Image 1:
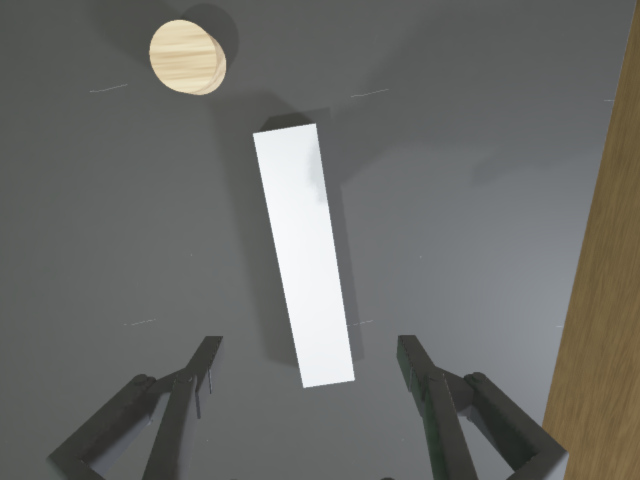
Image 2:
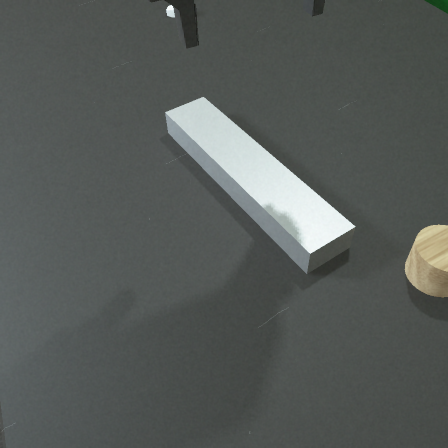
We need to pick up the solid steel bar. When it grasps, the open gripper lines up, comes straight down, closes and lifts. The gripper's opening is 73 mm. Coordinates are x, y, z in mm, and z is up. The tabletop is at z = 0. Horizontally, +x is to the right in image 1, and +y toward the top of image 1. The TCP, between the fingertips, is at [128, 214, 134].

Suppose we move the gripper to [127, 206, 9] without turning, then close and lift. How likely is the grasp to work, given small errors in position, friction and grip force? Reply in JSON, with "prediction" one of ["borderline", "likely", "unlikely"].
{"prediction": "borderline"}

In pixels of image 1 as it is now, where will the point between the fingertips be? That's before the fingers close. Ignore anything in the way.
[309, 262]

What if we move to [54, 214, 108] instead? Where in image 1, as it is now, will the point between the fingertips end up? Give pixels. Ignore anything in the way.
[157, 319]

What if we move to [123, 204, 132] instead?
[301, 364]
